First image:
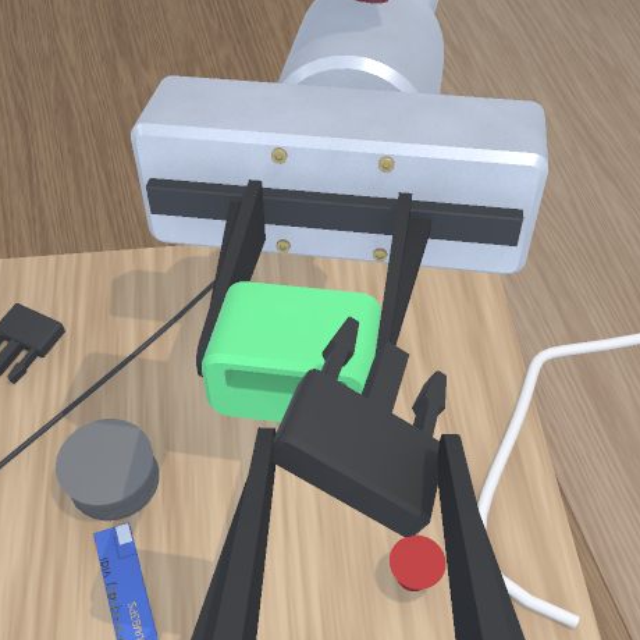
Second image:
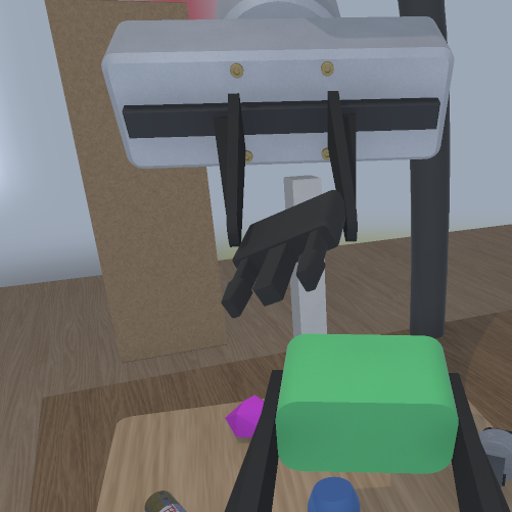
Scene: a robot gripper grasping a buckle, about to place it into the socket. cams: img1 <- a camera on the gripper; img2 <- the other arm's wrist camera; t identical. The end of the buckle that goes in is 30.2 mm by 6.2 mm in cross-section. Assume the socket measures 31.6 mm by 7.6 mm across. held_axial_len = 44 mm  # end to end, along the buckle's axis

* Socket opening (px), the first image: (285, 385)
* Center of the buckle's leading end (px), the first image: (392, 354)
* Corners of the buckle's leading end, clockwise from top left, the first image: (349, 315), (447, 376), (433, 391), (336, 333)
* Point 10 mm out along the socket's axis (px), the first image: (278, 414)
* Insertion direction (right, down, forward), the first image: [0.15, -0.75, 0.64]
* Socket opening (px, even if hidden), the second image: (362, 353)
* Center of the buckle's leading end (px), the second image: (267, 295)
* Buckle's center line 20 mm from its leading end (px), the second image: (282, 256)
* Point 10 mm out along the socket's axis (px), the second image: (362, 333)
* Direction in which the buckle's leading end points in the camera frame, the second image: [-0.13, 0.67, -0.73]
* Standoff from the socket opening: 0.002 m
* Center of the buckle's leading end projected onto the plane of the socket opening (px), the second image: (266, 299)
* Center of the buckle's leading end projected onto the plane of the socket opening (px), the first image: (392, 348)

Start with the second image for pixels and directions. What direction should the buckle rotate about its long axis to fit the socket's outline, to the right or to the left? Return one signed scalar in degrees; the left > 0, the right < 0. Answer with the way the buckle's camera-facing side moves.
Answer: -27

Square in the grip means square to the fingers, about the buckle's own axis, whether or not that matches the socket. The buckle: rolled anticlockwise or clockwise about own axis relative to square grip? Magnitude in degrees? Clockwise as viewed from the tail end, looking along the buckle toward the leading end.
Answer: 27° clockwise

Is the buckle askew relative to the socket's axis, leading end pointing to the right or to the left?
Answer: Left

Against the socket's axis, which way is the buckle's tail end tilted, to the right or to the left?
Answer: Right

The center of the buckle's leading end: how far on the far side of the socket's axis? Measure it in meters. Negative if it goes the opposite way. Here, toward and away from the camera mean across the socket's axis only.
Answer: -0.014

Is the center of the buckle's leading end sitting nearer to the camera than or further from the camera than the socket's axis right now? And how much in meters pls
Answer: 0.014 m nearer

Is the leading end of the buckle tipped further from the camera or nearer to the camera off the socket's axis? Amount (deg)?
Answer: 6° further

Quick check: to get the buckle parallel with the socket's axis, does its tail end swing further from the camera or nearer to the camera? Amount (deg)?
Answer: 6° further
